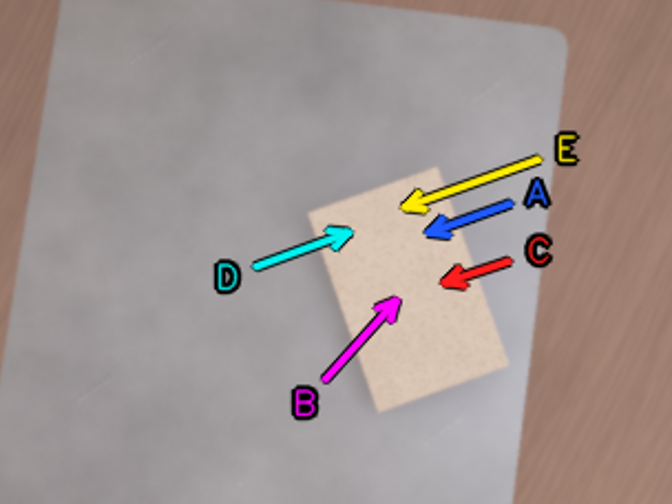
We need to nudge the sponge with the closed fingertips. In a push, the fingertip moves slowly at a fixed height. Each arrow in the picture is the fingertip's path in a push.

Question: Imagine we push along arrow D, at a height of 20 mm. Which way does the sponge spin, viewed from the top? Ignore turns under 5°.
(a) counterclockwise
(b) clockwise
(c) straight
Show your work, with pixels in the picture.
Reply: The push goes from (256, 266) to (348, 232).
In the picture, it goes mostly right.
The center of mass is at (410, 291).
The push's line passes above the center of mass.
Pushing right, above the center of mass, turns it clockwise.
Answer: b
